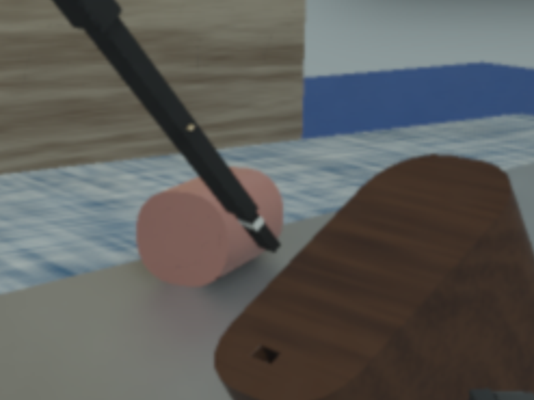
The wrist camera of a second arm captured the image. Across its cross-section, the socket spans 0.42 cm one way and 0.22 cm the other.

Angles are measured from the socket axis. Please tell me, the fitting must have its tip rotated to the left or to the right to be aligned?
To the left.
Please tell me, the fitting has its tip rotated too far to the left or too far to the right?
Too far to the right.
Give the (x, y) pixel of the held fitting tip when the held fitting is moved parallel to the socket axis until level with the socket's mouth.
x=289, y=284
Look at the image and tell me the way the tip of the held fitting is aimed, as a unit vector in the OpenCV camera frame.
[0.52, 0.55, 0.65]
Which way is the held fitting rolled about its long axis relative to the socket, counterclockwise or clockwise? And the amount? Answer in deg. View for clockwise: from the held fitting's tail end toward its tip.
Can't tell exactly from this view: somewhere between 28° clockwise and 4° counterclockwise. I'd look again from closer, or from another side.
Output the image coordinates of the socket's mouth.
x=265, y=354
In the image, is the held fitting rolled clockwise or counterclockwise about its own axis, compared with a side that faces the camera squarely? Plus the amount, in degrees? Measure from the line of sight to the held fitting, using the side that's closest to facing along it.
Hard to tell from this view: probably between 3° clockwise and 29° counterclockwise. A closer look or another angle would help.
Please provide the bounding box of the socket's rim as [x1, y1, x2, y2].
[250, 345, 280, 363]
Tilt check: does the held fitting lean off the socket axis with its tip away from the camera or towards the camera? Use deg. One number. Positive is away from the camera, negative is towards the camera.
4
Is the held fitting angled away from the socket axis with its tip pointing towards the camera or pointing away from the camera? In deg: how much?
away, 4°
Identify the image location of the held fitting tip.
x=270, y=246
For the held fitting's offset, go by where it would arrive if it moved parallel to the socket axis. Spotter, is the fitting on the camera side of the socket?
No
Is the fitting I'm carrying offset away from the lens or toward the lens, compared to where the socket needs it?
It's offset away from the lens.
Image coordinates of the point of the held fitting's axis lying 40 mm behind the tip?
x=115, y=42
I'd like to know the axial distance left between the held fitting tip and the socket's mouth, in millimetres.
8 mm
